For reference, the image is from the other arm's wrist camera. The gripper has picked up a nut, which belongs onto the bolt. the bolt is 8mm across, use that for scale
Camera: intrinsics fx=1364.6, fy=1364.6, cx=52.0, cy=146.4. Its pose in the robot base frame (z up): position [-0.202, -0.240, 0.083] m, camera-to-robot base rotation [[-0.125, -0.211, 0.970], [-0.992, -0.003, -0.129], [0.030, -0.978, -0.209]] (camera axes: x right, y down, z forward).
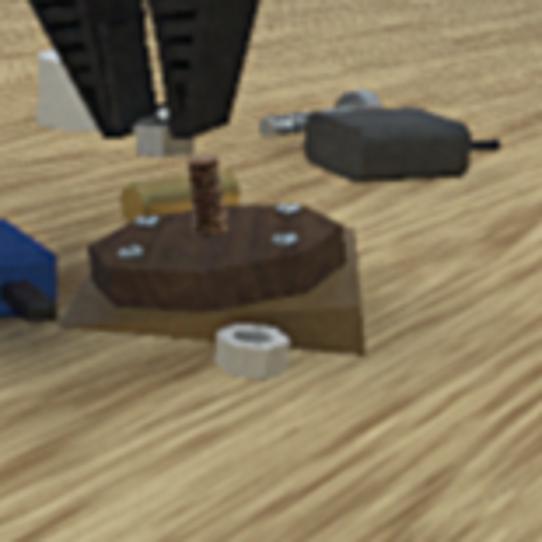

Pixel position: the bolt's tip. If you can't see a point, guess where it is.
x=202, y=158
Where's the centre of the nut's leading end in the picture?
x=166, y=151
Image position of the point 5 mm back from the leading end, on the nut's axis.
x=166, y=130
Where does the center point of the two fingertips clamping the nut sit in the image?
x=165, y=132
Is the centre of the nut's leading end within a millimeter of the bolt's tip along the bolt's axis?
no
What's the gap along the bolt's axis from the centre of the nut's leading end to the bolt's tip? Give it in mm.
5.7 mm
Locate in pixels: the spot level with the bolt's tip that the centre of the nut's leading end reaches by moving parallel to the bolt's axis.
x=169, y=176
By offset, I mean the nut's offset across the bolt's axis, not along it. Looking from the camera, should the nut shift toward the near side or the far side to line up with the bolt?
Far side
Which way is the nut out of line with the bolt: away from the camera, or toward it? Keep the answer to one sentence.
It is out of line toward the camera.
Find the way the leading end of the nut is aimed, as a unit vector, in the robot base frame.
[-0.01, -0.07, -1.00]
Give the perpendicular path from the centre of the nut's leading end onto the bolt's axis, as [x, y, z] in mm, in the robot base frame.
[14.5, -10.9, 1.0]
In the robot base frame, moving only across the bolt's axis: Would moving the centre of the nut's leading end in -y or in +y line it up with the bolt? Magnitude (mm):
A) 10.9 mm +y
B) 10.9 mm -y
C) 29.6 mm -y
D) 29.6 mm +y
B
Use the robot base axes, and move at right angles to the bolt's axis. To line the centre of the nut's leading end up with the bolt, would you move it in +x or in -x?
+x
